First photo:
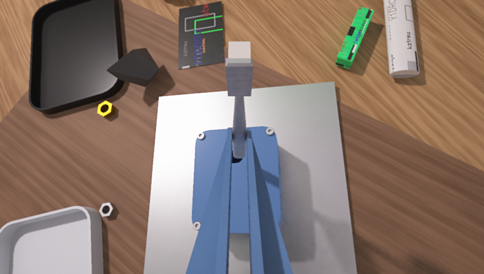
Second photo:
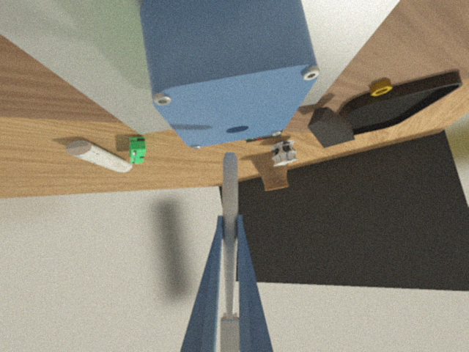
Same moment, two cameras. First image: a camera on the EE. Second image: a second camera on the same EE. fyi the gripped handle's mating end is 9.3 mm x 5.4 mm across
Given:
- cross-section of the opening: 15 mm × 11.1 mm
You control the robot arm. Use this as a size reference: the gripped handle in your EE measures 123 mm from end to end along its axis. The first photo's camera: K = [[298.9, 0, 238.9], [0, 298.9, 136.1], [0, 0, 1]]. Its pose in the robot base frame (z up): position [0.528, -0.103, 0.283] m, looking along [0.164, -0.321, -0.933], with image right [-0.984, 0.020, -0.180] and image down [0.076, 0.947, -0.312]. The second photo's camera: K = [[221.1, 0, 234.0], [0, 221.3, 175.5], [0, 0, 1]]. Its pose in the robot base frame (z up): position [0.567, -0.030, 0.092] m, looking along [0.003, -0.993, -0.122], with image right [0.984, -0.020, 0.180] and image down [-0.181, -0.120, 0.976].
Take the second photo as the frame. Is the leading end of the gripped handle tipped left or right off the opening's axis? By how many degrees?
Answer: right, 10 deg
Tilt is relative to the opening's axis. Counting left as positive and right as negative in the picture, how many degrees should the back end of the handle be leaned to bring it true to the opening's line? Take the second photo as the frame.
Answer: -10°
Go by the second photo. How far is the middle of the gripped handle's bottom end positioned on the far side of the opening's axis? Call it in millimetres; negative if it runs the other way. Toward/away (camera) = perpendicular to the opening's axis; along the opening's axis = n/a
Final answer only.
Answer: -4.4
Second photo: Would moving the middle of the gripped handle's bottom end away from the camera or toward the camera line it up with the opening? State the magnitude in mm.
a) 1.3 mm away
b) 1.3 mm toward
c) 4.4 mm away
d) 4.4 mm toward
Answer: c
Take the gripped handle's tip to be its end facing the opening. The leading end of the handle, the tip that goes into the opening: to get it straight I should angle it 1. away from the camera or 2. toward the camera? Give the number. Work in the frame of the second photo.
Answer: 1
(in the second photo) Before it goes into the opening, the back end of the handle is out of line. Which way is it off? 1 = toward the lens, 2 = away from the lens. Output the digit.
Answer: 2
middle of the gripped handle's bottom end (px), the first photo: [239, 156]
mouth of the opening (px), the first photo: [234, 156]
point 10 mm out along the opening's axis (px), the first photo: [231, 153]
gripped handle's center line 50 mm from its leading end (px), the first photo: [239, 131]
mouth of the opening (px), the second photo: [237, 129]
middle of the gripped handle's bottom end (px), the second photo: [230, 152]
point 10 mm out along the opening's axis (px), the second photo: [240, 144]
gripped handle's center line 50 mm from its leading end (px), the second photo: [230, 235]
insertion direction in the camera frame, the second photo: [-0.18, -0.98, 0.12]
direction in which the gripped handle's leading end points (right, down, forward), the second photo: [0.00, -1.00, 0.07]
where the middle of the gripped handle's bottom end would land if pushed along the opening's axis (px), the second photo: [225, 129]
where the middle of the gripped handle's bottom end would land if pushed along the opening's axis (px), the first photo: [242, 161]
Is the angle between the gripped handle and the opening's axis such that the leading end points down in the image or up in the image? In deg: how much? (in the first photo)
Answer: down, 3 deg
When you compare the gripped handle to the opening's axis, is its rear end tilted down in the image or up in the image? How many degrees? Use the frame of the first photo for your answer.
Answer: up, 3 deg
